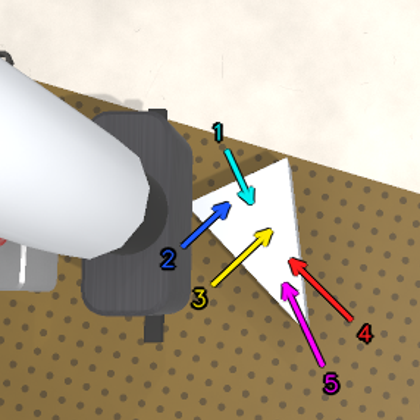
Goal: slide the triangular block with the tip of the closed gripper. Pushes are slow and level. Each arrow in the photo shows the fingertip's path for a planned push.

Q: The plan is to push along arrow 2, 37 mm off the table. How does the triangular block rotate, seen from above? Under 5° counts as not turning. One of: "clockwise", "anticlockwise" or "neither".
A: clockwise
